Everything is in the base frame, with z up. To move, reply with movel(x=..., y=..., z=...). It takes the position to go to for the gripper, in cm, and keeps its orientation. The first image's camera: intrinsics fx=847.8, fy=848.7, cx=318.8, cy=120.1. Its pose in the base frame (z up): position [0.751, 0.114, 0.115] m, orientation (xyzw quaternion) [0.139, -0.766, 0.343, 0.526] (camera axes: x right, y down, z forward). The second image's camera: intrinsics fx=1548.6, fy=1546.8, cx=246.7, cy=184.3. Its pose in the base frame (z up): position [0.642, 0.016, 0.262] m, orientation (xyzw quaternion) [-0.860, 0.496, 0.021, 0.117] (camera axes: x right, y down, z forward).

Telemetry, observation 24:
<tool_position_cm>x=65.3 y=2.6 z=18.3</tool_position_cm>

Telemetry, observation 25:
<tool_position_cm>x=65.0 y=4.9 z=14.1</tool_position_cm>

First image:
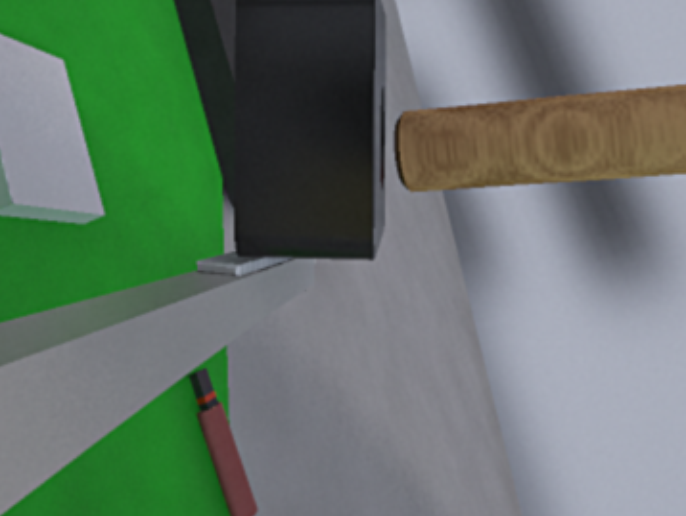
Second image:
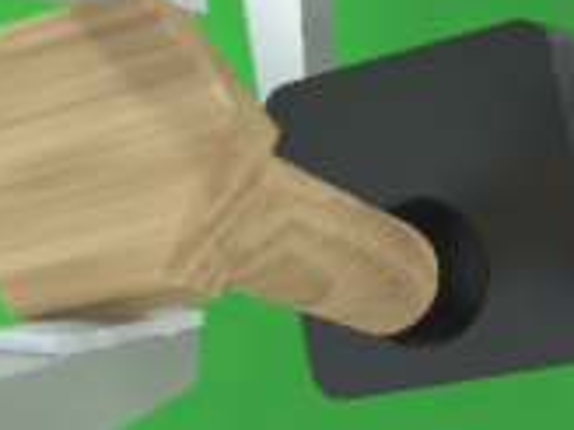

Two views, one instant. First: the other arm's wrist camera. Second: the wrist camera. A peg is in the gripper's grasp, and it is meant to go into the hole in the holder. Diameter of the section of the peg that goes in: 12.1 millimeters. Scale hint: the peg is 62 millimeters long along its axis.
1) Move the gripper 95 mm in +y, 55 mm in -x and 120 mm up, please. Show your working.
Now at x=65.0 y=4.9 z=14.1
Move by x=-5.5 y=9.5 z=12.0
x: 65.0 - 5.5 = 59.5
y: 4.9 + 9.5 = 14.4
z: 14.1 + 12.0 = 26.1
Answer: movel(x=59.5, y=14.4, z=26.1)
